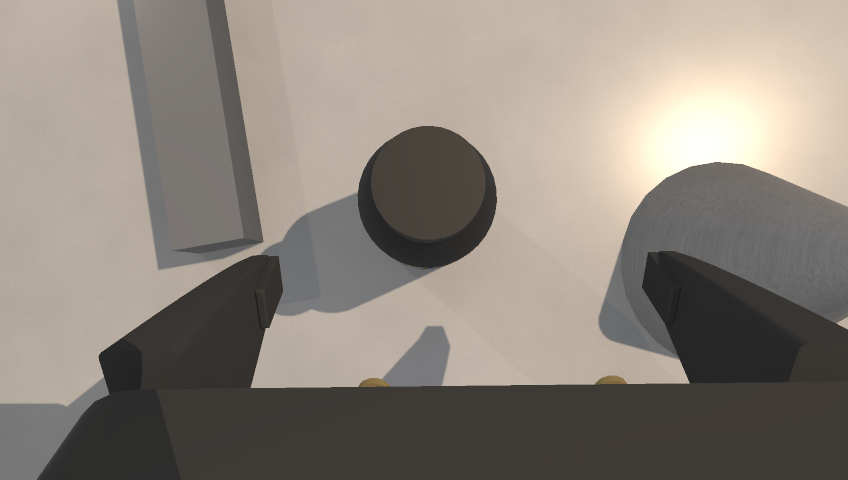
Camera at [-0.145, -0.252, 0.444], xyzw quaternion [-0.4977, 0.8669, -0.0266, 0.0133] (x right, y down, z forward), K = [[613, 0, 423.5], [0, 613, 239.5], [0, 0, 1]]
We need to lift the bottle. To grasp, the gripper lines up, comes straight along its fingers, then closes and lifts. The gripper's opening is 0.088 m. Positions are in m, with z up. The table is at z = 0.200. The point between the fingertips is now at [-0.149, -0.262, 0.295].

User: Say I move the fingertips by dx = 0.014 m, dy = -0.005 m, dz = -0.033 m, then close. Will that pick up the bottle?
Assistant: Yes

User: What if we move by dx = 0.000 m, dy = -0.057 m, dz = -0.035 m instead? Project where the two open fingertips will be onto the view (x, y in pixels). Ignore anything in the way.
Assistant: [470, 179] and [761, 176]

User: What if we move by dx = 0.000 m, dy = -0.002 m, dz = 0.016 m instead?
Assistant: [273, 267] and [680, 263]

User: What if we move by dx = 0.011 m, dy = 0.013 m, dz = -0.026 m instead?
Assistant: [243, 263] and [551, 259]

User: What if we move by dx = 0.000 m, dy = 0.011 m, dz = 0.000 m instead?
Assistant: [242, 296] and [605, 292]

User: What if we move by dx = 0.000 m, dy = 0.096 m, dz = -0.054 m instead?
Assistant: [61, 423] and [332, 420]

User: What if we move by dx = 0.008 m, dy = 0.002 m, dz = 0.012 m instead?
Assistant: [244, 246] and [637, 242]

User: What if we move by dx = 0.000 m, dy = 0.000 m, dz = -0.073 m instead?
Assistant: [327, 274] and [571, 272]
